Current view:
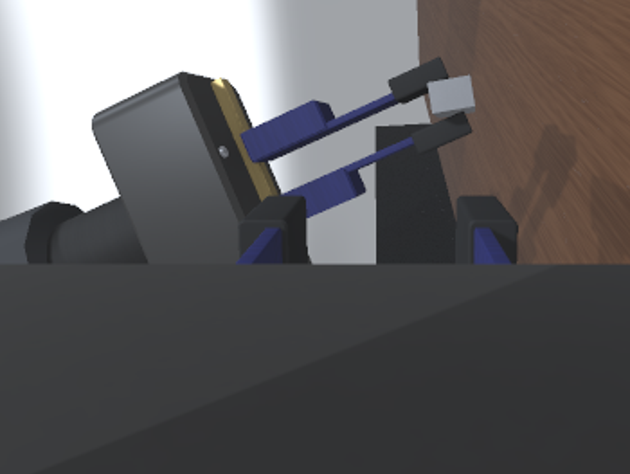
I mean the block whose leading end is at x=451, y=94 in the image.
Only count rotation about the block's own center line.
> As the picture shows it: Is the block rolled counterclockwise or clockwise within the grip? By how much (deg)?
14° clockwise
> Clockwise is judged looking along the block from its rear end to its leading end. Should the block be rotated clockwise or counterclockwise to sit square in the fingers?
clockwise
